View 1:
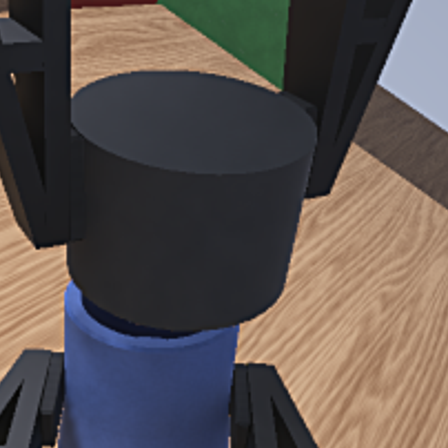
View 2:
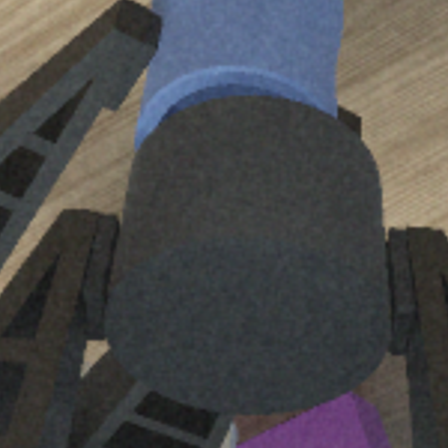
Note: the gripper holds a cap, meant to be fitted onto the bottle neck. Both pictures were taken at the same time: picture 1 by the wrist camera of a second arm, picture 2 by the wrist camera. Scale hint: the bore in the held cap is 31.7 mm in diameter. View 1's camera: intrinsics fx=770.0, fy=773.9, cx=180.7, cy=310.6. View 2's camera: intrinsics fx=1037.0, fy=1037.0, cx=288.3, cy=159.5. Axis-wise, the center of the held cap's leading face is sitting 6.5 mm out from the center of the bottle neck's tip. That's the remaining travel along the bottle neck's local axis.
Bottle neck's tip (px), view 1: (153, 295)
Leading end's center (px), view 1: (176, 263)
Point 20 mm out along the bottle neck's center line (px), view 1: (161, 186)
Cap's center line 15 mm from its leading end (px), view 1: (186, 181)
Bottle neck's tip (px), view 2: (236, 151)
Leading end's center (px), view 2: (255, 190)
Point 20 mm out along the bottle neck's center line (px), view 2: (229, 249)
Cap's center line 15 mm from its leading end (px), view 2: (251, 270)
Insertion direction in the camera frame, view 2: [0.01, -0.65, 0.76]
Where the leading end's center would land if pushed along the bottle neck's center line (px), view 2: (257, 161)
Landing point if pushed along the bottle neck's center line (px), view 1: (174, 296)
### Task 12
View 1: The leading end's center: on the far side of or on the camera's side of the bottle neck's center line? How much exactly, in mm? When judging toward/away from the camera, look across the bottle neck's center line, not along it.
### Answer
0.1 mm to the far side
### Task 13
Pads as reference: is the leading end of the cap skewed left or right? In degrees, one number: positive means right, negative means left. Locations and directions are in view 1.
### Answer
0.0
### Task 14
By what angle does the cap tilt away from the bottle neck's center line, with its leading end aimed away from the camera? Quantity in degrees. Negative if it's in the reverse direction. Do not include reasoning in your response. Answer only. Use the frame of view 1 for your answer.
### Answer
2.4
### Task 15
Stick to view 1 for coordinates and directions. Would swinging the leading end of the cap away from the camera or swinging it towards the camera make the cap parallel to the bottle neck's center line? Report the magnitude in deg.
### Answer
2.4° towards
